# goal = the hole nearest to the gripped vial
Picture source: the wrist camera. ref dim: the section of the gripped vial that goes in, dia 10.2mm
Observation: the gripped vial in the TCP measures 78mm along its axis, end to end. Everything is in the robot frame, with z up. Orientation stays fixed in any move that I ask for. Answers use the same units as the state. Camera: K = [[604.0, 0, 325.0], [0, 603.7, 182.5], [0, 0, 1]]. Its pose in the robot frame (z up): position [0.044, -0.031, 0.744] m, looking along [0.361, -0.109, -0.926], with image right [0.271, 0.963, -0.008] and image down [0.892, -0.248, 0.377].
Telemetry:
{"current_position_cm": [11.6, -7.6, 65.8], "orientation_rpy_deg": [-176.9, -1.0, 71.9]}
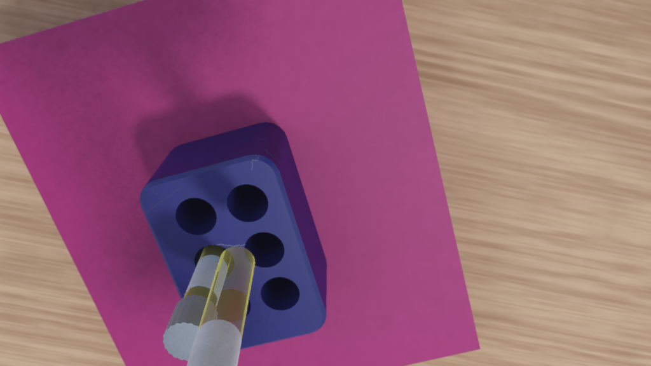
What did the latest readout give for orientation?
[-176.9, -1.0, 71.9]

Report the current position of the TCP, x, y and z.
[11.6, -7.6, 65.8]
